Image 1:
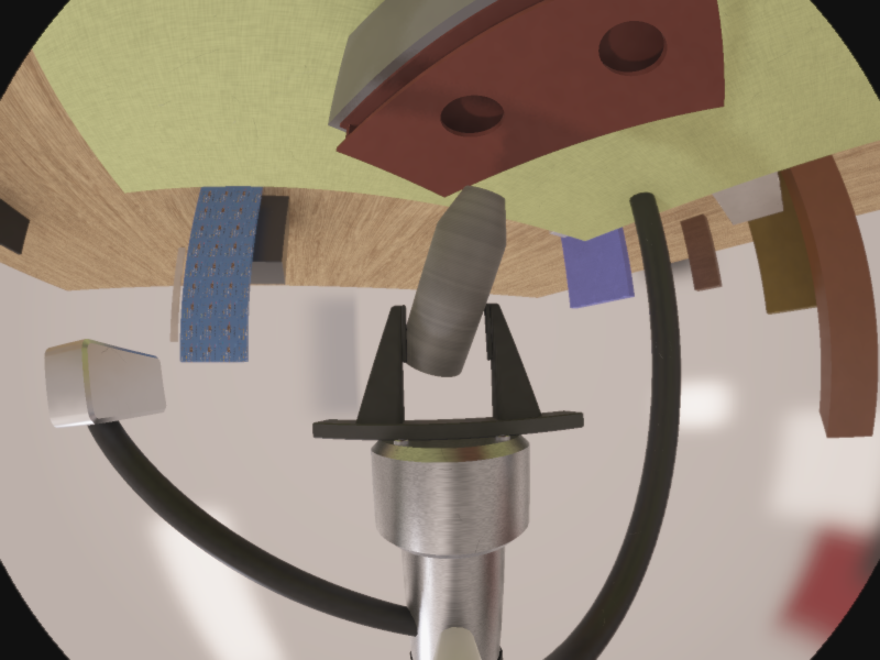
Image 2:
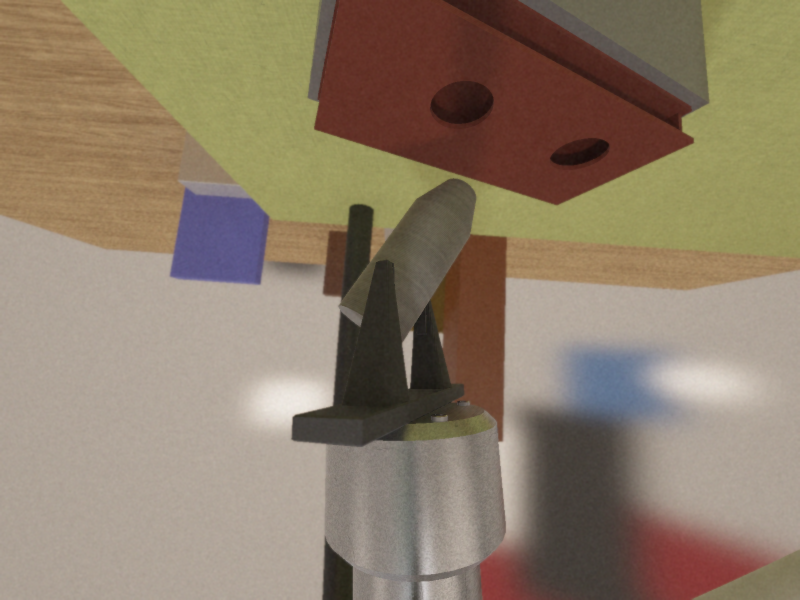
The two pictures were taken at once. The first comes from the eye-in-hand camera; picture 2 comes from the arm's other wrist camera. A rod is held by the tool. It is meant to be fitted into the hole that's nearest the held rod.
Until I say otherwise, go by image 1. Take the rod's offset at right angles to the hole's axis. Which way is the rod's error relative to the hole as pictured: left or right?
Right
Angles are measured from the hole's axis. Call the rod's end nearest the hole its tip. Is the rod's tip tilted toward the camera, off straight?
Yes.
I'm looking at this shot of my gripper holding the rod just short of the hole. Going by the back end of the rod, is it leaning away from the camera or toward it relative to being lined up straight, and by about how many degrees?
Away from the camera, 19.1°
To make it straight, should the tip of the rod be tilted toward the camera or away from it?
The tip should be tilted 19.1° away from the camera.
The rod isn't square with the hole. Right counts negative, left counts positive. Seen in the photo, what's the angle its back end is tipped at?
23.6°
